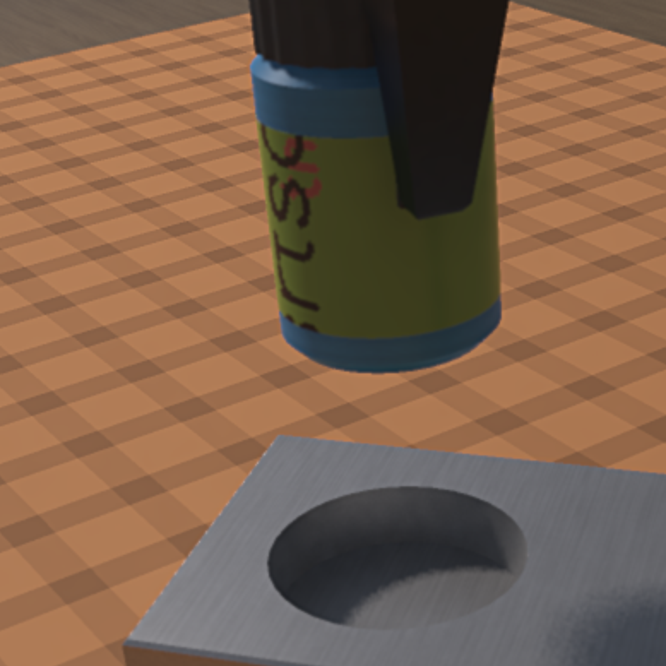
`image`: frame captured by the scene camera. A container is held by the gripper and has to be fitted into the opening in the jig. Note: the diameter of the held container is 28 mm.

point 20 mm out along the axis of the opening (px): (388, 424)
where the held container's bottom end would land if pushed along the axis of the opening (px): (406, 543)

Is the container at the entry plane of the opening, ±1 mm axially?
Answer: no
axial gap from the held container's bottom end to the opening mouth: 31.8 mm

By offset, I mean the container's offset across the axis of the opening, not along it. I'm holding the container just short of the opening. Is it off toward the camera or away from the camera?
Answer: It's off away from the camera.

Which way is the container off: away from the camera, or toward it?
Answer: away
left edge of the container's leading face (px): (298, 341)
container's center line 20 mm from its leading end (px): (380, 180)

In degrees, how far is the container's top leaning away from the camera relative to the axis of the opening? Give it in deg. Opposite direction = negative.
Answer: 2

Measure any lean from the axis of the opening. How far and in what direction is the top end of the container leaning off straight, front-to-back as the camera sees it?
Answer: 2° away from the camera
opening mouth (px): (397, 553)
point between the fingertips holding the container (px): (378, 161)
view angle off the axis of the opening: 57 degrees
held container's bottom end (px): (392, 333)
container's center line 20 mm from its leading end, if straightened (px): (382, 182)
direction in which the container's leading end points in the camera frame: [0.06, 0.85, 0.52]
